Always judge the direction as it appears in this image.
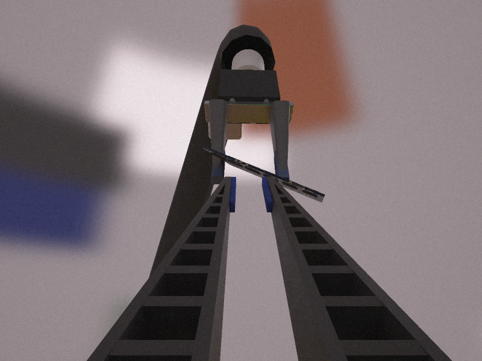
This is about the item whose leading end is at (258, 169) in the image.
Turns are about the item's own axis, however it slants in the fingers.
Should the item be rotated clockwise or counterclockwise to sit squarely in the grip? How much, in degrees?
23 degrees counterclockwise
